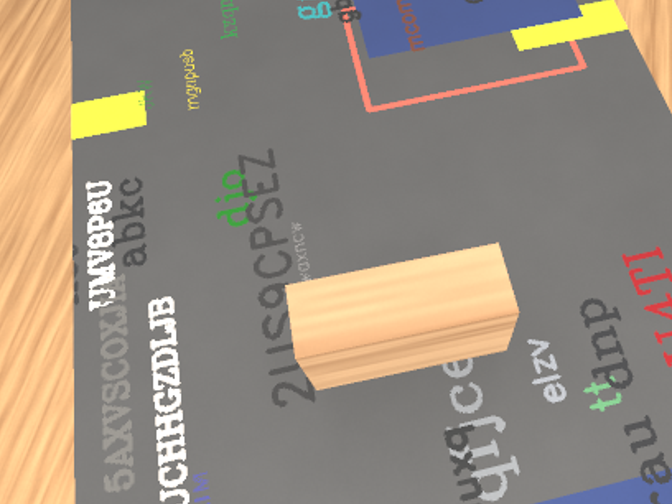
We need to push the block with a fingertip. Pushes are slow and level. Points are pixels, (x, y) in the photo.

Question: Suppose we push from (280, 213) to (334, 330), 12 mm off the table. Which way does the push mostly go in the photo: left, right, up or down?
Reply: down

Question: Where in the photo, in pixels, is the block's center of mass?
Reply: (403, 320)

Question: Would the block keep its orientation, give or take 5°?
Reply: No
